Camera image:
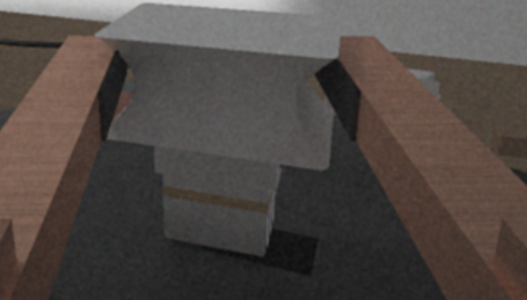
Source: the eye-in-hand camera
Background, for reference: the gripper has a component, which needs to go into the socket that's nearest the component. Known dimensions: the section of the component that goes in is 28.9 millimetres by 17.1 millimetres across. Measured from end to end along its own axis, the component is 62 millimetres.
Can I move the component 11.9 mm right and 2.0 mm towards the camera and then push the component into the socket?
No. Tilt the component's top 3 degrees right and 7 degrees away from the camera, pivoting on its tip. Roll it 3 degrees clockwise, as seen from its top. Then make that move, and slide it straight in.
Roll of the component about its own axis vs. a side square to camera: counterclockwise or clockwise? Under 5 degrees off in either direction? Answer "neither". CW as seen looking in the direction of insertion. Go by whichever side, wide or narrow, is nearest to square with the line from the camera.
Clockwise
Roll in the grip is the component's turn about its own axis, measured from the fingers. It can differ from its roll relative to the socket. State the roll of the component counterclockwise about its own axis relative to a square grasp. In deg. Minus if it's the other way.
-16
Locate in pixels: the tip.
[220, 228]
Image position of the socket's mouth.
[260, 243]
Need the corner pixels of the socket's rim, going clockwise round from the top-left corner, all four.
[218, 215], [318, 238], [311, 276], [199, 248]
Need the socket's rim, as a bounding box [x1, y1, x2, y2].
[199, 215, 318, 276]
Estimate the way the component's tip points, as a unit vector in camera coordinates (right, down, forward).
[0.00, 0.95, 0.30]
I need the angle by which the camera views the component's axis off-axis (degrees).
52 degrees
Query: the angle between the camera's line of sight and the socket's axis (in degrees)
58 degrees
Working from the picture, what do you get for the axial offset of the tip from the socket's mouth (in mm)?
1.9 mm
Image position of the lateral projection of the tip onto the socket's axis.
[261, 237]
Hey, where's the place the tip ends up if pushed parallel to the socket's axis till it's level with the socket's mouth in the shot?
[220, 234]
